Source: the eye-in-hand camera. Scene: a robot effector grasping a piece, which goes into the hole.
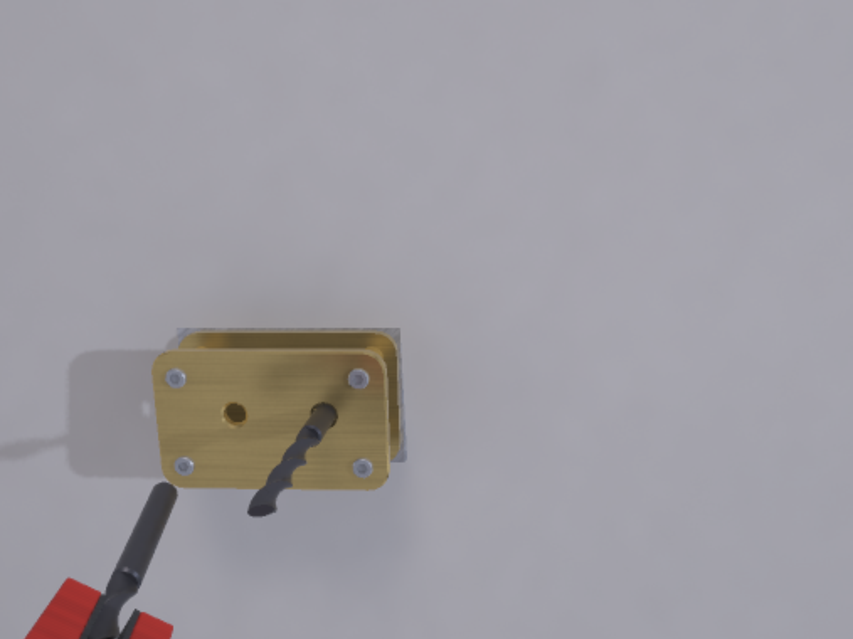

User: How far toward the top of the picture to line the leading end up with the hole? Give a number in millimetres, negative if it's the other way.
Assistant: 3
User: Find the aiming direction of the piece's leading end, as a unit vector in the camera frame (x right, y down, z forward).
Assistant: [-0.05, -0.36, 0.93]
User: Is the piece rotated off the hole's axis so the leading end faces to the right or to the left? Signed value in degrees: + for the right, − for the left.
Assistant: -8
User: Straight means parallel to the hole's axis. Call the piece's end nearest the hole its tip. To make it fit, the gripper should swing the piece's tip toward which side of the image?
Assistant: Right
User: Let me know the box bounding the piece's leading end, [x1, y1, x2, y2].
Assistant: [154, 483, 175, 501]
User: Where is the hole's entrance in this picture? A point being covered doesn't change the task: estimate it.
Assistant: [234, 415]
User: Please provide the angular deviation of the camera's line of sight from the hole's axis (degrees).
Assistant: 24 degrees
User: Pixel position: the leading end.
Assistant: [165, 492]
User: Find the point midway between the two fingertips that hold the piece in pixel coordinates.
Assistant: [106, 627]
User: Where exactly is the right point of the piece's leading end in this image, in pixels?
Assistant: [175, 492]
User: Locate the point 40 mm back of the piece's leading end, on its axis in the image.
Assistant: [111, 614]
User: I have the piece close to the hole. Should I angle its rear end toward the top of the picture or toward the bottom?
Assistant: Top
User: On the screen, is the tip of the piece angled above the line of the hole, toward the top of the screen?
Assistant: Yes
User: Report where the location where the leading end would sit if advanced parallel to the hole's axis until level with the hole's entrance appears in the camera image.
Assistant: [225, 427]
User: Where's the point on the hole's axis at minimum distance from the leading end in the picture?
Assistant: [175, 477]
